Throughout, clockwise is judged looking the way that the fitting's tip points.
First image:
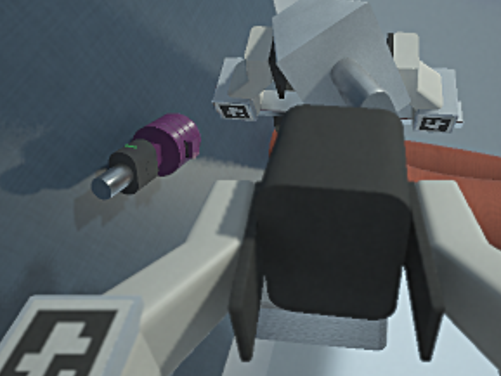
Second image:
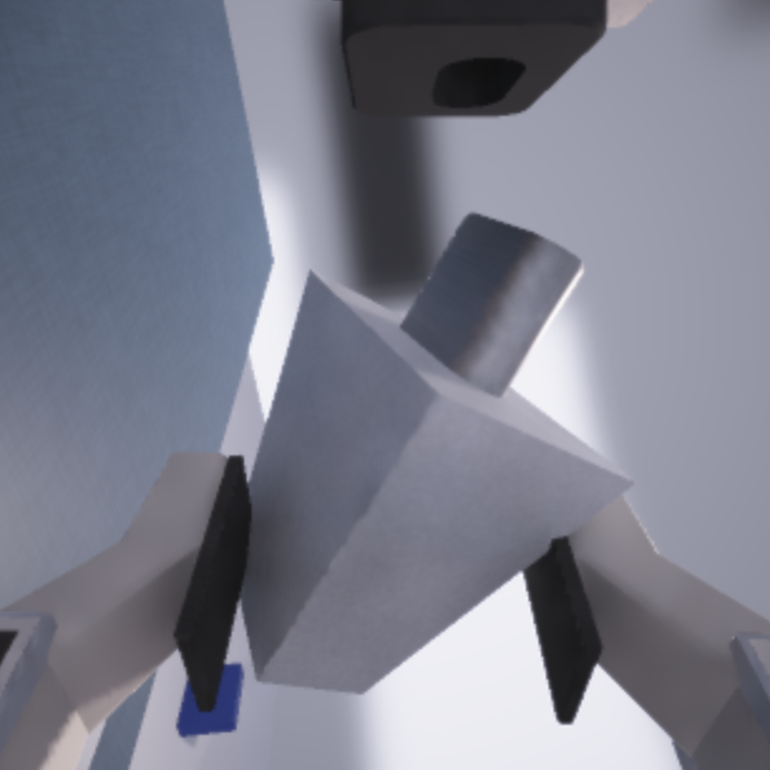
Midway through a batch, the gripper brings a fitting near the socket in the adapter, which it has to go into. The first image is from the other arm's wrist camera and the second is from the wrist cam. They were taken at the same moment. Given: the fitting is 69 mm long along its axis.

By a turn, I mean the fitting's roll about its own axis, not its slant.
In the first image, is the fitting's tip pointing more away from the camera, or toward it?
Toward
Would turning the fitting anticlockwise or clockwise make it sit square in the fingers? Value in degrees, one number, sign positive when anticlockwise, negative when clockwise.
+26
